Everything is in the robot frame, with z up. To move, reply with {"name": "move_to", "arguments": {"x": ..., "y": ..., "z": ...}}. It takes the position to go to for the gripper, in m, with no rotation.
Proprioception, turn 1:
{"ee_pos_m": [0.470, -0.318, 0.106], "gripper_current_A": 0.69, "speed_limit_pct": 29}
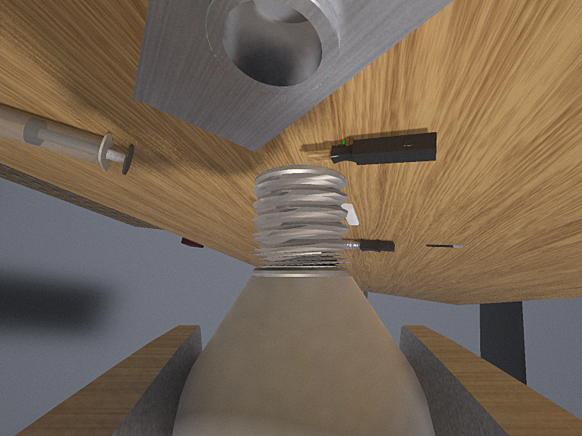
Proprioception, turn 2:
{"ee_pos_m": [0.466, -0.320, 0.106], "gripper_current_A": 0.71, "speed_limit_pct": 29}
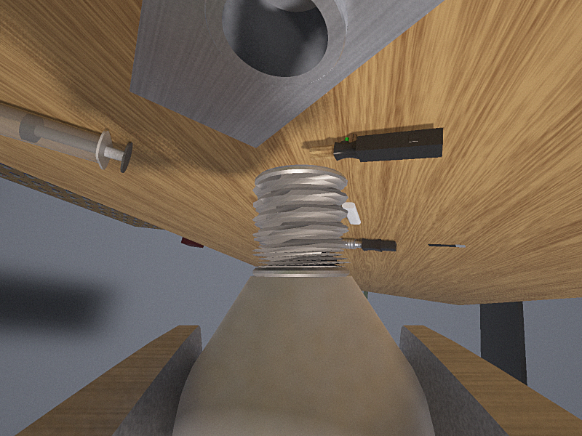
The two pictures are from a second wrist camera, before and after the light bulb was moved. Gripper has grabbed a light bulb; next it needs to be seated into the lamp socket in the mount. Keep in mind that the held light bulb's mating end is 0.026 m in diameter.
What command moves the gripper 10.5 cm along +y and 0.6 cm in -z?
{"name": "move_to", "arguments": {"x": 0.466, "y": -0.215, "z": 0.100}}
